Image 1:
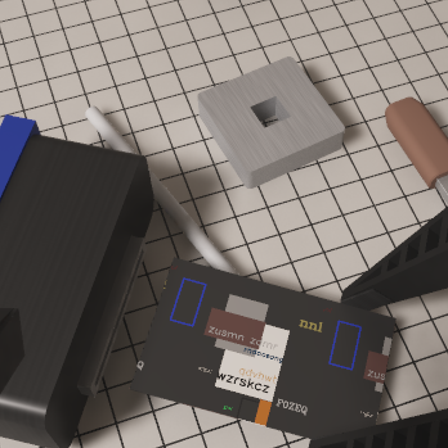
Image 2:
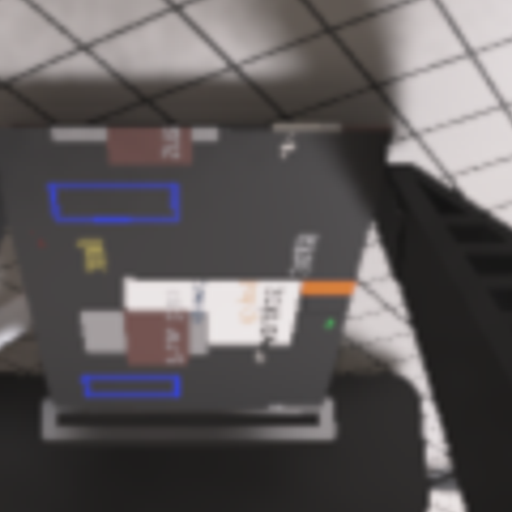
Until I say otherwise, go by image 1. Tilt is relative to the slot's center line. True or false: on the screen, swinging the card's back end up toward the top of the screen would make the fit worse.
False

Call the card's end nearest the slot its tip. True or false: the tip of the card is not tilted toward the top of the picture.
False

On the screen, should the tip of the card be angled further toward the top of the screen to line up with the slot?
No

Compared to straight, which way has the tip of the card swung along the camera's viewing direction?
Toward the camera

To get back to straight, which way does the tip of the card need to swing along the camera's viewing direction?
Away from the camera

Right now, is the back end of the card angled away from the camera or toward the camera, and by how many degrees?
Away from the camera, 6 degrees
